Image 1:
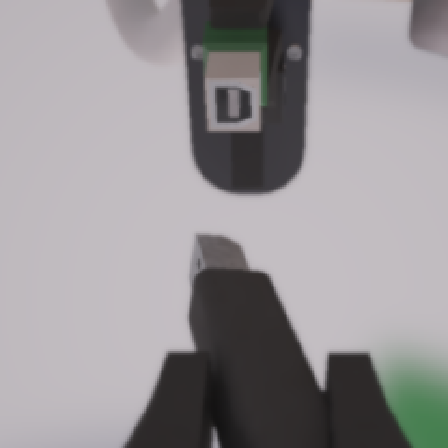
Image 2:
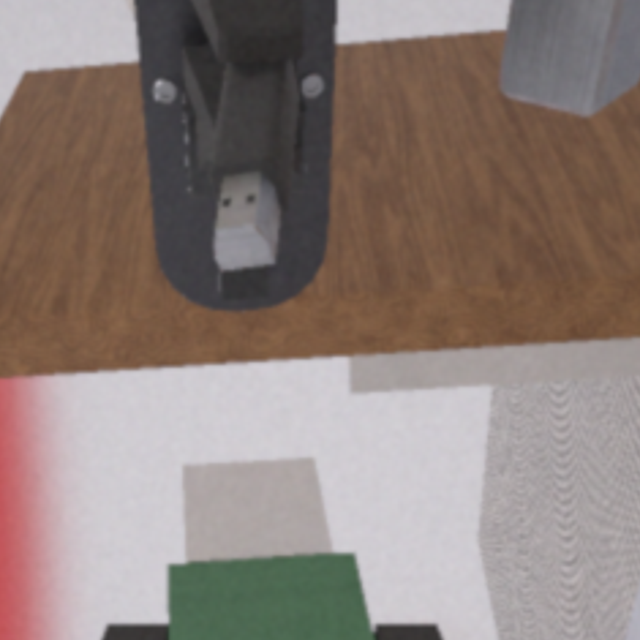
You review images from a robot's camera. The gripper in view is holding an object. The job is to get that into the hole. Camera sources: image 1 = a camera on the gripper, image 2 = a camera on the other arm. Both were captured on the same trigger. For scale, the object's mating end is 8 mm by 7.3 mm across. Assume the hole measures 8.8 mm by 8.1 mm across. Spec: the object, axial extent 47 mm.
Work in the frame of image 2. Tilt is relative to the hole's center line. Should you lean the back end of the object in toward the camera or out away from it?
away
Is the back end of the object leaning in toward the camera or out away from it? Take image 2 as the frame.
toward
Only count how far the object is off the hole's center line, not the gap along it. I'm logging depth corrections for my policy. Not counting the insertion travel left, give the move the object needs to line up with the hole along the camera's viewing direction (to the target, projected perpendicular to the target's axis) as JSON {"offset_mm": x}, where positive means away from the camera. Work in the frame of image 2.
{"offset_mm": -1}
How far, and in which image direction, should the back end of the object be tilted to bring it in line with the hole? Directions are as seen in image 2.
10.6° to the left
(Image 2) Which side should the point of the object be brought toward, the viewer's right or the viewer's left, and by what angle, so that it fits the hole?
The viewer's right, 10.6°
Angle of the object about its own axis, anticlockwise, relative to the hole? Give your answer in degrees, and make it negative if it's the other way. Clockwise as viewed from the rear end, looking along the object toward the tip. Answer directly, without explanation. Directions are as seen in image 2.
-12.7
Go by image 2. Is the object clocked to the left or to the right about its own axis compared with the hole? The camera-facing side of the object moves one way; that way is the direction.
Left
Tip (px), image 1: (214, 256)
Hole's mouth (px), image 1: (233, 105)
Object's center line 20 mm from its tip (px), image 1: (239, 330)
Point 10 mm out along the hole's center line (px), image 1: (231, 127)
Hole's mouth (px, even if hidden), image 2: (249, 508)
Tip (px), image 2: (241, 248)
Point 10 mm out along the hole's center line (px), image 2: (242, 445)
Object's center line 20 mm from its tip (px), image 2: (253, 159)
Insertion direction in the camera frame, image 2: [0.08, 0.68, -0.73]
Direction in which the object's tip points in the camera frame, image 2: [-0.08, 0.83, -0.55]
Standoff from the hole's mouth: 56 mm
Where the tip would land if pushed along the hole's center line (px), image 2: (280, 511)
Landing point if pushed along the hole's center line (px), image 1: (229, 92)
